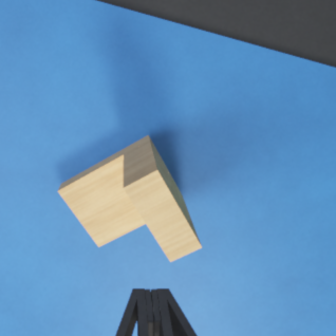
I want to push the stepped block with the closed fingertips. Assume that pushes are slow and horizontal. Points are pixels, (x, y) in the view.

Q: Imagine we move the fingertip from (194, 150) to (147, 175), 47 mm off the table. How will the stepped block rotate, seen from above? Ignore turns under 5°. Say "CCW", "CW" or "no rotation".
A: CCW
